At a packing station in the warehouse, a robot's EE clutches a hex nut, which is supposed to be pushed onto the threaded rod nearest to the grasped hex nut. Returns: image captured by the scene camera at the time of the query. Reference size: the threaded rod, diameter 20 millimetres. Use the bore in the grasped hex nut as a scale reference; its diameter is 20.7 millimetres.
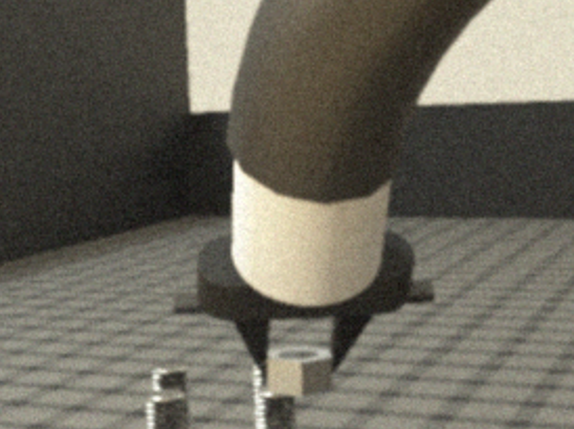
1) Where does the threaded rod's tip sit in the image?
(276, 389)
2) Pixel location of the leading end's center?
(299, 387)
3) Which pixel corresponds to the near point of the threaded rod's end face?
(276, 393)
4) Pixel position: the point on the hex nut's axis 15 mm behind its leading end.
(298, 358)
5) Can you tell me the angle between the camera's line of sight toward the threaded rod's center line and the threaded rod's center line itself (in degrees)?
76 degrees
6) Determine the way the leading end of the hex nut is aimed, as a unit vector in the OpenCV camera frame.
[0.04, 1.00, 0.03]
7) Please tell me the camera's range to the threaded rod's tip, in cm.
64.2 cm
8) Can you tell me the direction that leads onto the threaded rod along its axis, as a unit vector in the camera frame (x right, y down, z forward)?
[0.04, 1.00, 0.03]
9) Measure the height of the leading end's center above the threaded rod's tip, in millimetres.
0.1 mm
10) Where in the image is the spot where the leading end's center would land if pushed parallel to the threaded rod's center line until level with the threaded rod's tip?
(299, 388)
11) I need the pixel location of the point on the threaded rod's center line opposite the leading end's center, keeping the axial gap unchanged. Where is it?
(276, 389)
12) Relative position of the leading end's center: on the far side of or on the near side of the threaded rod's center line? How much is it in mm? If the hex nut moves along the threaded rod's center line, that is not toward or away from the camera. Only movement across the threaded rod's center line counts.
Can't tell exactly from this view: somewhere between 2.0 mm to the near side and 16.0 mm to the far side. A closer look or another angle would help.
